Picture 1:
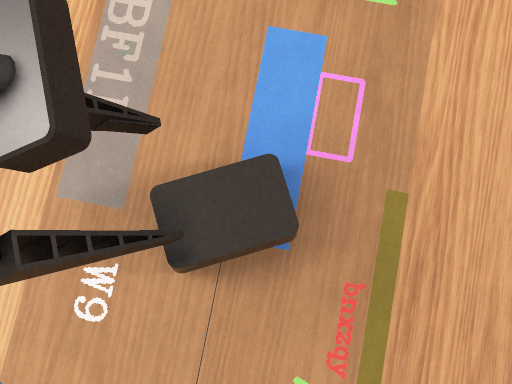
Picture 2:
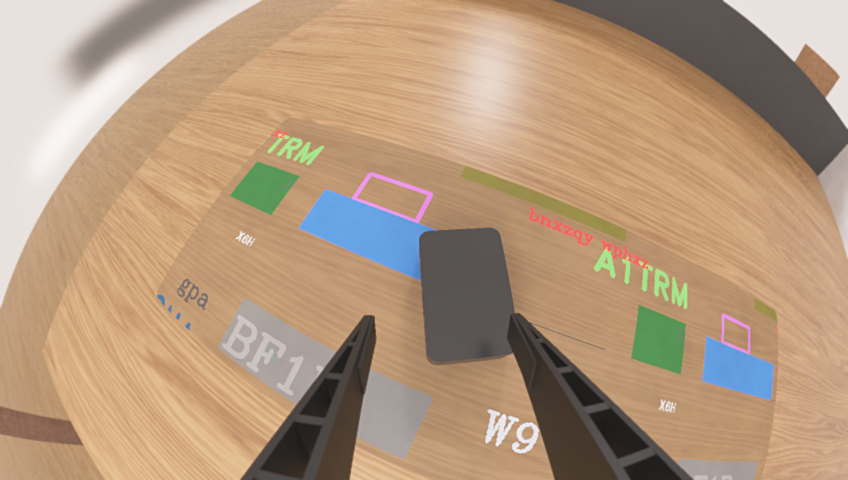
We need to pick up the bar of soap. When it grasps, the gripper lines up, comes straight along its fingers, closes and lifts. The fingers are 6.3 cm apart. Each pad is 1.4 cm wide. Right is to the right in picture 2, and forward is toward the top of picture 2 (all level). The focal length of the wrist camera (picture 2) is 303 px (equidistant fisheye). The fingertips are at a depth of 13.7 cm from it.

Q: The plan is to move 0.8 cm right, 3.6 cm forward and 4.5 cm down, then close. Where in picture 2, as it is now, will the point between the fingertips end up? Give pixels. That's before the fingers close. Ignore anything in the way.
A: (448, 288)

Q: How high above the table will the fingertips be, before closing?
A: 1.2 cm

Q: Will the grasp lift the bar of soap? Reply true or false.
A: false

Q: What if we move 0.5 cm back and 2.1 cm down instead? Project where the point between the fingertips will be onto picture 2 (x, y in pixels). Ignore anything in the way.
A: (440, 344)

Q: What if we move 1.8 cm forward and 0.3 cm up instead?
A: (442, 290)

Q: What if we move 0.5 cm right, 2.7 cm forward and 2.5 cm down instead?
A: (448, 290)

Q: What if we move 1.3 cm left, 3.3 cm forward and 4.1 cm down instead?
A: (417, 289)
